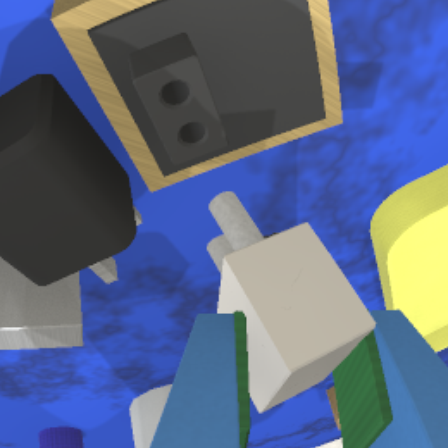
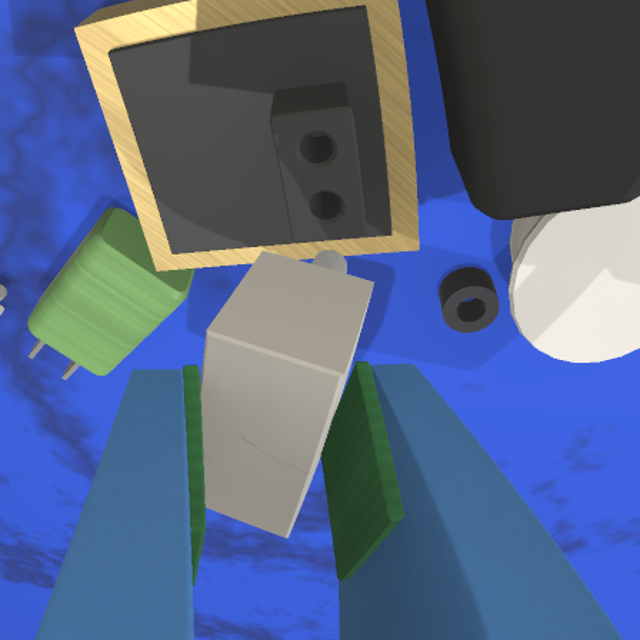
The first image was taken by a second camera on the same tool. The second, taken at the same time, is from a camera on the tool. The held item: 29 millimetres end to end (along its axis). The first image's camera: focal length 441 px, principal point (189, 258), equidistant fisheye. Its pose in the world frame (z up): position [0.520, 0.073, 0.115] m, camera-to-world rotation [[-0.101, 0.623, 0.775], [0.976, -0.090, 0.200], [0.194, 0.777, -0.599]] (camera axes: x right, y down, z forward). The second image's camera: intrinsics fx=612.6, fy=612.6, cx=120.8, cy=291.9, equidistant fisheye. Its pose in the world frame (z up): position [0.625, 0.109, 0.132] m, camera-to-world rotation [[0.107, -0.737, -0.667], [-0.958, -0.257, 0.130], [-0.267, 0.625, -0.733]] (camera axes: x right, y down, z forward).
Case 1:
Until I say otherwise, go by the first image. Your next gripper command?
Swing the held item's back end 11° left and 10° towards the camera, pivoting on its tip. Twist it 16° counterclockwise, as seen from its back end. Shift the held item 0.8 mm away from the camera. Then push it straight in.

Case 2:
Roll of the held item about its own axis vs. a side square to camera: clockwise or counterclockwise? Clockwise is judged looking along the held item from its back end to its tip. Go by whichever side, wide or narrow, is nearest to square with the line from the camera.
clockwise
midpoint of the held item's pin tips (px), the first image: (220, 223)
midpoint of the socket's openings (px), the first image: (185, 115)
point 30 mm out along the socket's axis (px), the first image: (217, 209)
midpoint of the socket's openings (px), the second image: (321, 179)
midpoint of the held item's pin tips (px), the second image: (321, 303)
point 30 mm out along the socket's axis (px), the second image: (320, 280)
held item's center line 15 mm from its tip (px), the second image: (292, 367)
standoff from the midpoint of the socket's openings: 34.1 mm
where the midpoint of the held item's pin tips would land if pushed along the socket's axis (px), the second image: (322, 182)
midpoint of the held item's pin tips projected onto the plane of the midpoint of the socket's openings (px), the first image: (182, 113)
